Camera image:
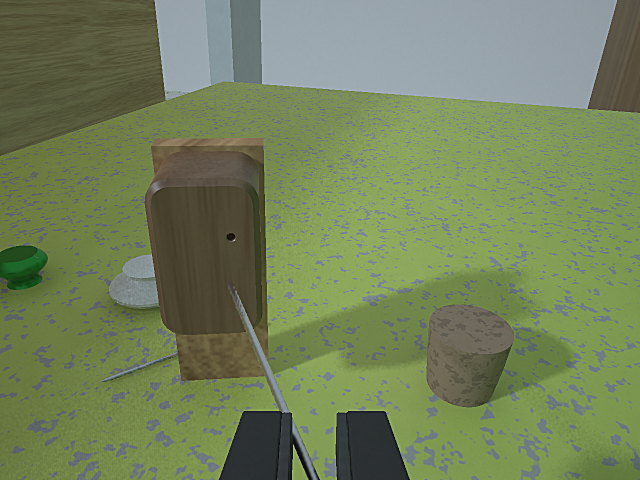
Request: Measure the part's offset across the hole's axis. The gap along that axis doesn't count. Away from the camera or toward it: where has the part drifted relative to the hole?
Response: Away from it
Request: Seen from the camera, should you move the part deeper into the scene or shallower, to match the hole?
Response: Shallower
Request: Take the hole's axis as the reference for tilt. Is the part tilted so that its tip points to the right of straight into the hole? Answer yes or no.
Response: no
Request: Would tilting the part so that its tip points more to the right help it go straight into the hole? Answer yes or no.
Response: yes
